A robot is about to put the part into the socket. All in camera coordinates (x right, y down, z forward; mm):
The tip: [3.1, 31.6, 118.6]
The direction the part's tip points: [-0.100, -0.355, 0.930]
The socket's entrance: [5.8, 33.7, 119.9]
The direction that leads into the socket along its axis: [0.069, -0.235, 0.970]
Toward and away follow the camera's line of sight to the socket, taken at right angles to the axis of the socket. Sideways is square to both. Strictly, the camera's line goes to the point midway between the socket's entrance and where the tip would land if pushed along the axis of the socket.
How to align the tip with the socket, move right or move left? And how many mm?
3 mm right
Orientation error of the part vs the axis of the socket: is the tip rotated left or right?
left
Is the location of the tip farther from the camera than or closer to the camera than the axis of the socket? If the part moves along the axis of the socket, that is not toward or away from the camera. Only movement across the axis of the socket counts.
closer
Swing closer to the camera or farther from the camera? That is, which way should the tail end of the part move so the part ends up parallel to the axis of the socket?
closer
